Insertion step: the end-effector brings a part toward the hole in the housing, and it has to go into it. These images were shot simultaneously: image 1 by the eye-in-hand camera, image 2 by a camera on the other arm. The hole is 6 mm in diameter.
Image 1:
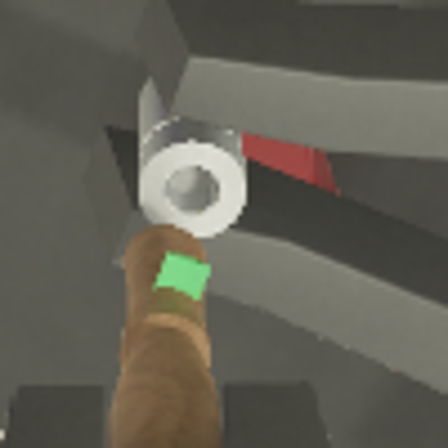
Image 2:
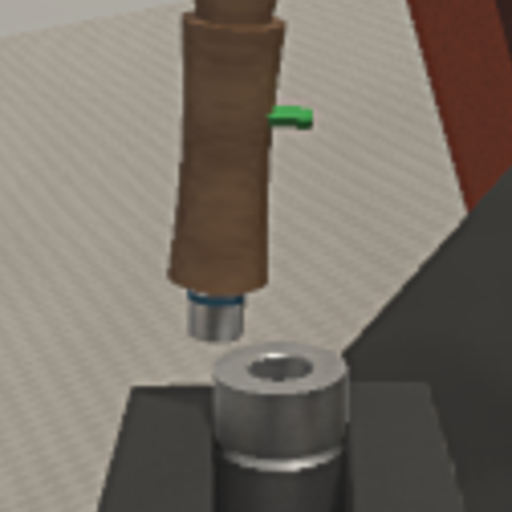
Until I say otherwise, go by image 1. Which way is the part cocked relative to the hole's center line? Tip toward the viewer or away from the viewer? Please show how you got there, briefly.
Tip at (165, 243)
30 mm back along its center line: (165, 360)
If it were straight, that would be at (168, 383)
The difference has a component of 22.5 px toward the viewer
At about 8.57 px/mm, that's 22.5 / 8.57 = 2.6 mm
Its back end leans asin(2.6 / 30) = 5° that way, so its tip points away from the viewer
Answer: away
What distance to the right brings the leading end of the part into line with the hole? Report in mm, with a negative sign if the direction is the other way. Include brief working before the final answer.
Tip at (165, 243), hole at (192, 191)
Gap along the axis ≈ 2.8 mm
Pushed straight in, it lands at (164, 231)
Its miss has a component of 28.8 px to the left
Scale that way ≈ 8.81 px/mm
Offset = 28.8 / 8.81 = 3.3 mm
Answer: +3.3
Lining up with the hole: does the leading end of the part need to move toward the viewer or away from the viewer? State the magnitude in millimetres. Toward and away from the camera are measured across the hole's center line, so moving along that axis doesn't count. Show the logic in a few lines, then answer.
Image 1: tip at (165, 243), hole at (192, 191)
Image 2: tip at (214, 333), hole at (279, 367)
Let g be the gap along the axis, d the offset away from image 1's camera, and s the offset to the right in image 1
s ≈ -3.3 mm
In image 1 it looks 5.8 mm out along the axis: 0.45 g + 0.9 d + 0.01 s = 5.8
In image 2 it looks 3.1 mm out along the axis: 0.92 g - 0.14 d - 0.36 s = 3.1
Solving: g = 2.8 mm, d = 5.1 mm
Answer: toward, 5.1 mm
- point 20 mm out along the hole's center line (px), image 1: (196, 276)
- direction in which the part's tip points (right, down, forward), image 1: [-0.03, -0.38, 0.92]
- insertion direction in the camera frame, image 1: [-0.03, -0.46, 0.89]
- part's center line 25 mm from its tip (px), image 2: (231, 64)
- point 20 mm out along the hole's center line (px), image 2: (277, 156)
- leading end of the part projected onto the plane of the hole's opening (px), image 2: (215, 362)
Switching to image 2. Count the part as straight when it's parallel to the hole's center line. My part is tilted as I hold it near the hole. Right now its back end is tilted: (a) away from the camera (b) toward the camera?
a
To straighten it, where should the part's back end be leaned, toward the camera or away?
It should be leaned toward the camera.
